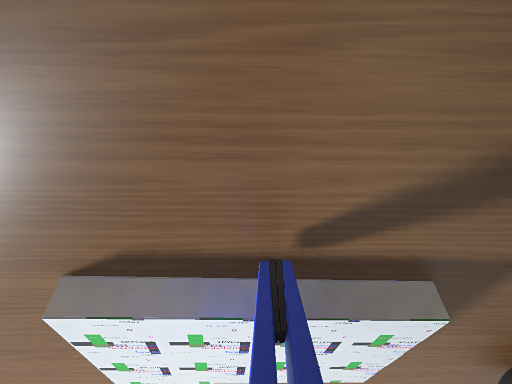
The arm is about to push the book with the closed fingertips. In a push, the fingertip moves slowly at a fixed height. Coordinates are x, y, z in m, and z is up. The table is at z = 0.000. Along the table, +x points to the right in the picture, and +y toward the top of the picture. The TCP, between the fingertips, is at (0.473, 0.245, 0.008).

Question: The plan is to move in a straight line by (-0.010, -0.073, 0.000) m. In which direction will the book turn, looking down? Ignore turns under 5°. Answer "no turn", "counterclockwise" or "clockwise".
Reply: no turn
